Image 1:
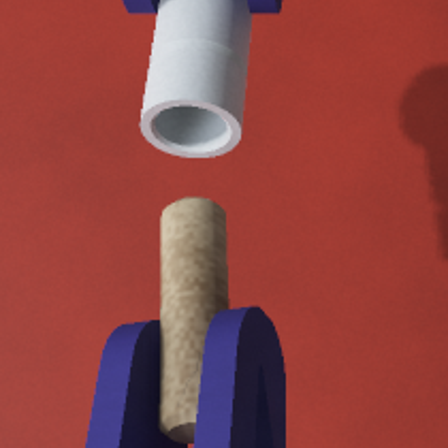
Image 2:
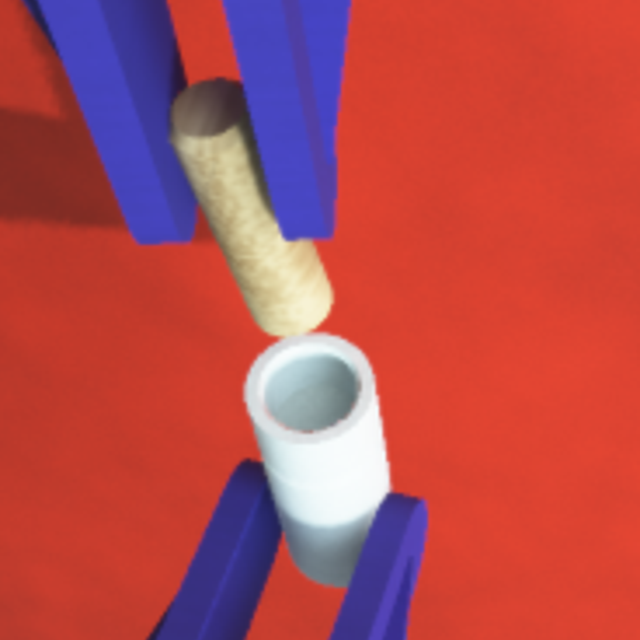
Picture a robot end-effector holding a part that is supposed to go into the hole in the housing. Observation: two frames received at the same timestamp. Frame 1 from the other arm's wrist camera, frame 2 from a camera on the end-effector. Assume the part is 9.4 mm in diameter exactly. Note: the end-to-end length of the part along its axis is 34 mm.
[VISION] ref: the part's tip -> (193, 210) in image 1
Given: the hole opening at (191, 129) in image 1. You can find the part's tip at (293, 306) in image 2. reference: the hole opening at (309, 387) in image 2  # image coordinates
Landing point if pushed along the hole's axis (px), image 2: (306, 365)
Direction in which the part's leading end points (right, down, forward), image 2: [0.10, 0.46, 0.88]
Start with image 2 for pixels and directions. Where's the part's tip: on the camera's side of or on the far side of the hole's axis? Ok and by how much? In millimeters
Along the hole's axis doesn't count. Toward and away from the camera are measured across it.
Far side, 3.1 mm
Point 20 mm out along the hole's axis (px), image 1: (176, 244)
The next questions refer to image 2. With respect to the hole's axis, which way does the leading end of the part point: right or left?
Right
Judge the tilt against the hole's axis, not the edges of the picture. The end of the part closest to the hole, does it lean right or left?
It leans right.
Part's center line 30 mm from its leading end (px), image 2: (220, 136)
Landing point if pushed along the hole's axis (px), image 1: (202, 140)
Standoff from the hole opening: 12.6 mm
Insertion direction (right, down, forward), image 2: [-0.01, 0.47, 0.88]
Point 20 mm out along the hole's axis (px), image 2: (288, 292)
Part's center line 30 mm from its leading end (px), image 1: (195, 401)
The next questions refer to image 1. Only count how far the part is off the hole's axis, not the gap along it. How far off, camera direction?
2.5 mm too far from the camera.
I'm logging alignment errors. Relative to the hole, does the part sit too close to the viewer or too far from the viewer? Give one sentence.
It sits too far from the viewer.
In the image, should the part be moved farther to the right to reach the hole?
No
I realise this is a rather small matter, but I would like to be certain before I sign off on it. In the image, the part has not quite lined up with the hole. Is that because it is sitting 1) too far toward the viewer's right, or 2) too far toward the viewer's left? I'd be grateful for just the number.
1
